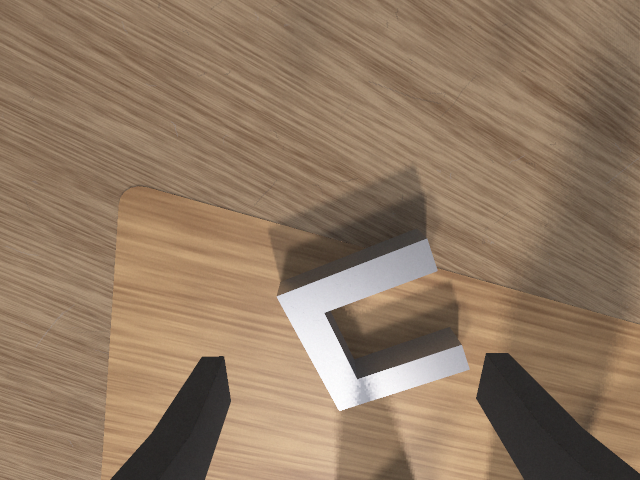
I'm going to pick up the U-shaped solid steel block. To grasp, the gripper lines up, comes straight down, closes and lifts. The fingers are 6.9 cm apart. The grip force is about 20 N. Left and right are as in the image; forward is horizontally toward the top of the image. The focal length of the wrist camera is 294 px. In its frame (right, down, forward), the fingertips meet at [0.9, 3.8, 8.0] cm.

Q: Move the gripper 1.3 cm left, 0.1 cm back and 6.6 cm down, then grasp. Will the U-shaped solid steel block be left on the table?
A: Yes.

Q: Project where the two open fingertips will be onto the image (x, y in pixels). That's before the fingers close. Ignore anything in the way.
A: [241, 274] and [383, 272]

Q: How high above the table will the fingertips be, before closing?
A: 0.6 cm

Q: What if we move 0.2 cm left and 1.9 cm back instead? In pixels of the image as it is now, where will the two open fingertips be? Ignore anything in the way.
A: [227, 430] and [461, 428]

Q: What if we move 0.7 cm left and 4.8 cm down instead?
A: [245, 291] and [406, 289]

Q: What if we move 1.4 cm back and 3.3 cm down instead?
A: [256, 343] and [431, 340]

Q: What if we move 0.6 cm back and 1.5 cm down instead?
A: [243, 359] and [453, 356]

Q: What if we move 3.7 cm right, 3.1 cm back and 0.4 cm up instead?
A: [360, 473] and [594, 470]

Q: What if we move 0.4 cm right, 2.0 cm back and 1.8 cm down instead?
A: [260, 384] and [455, 382]
